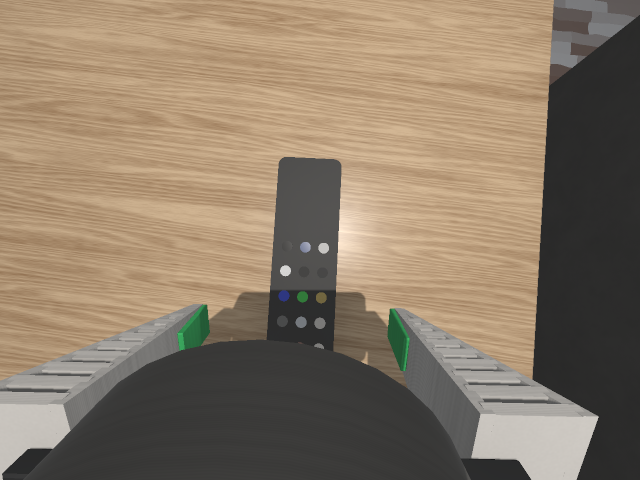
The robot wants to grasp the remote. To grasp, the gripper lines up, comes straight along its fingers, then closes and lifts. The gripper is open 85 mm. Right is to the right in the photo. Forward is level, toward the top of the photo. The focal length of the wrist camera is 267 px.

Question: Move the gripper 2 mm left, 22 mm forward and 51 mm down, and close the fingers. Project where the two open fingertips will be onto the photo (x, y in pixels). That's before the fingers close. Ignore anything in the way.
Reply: [239, 269] and [365, 272]

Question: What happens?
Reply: It's held firmly, and lifts cleanly.

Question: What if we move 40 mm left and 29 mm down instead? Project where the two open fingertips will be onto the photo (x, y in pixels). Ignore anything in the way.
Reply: [160, 308] and [306, 311]

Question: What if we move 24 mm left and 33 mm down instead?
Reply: [192, 307] and [334, 310]

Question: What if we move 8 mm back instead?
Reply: [208, 336] and [388, 340]

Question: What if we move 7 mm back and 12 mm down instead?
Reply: [218, 327] and [382, 331]

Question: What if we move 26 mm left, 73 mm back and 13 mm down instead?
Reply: [162, 462] and [333, 466]

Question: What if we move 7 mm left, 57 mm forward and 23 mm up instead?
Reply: [175, 186] and [382, 190]
